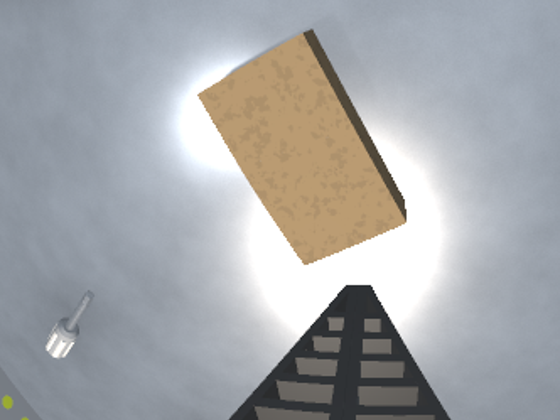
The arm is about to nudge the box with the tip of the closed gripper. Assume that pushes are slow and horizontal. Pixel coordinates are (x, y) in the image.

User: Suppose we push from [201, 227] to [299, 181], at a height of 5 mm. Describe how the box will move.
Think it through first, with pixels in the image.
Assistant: In the image, it goes mostly right.
The center of mass is at [306, 151]. Projected to the push's height, it's at [308, 147].
The push's line passes below the center of mass.
Pushing right, below the center of mass, turns it counterclockwise.
Answer: It slides, and turns counterclockwise by about 15° (seen from above).
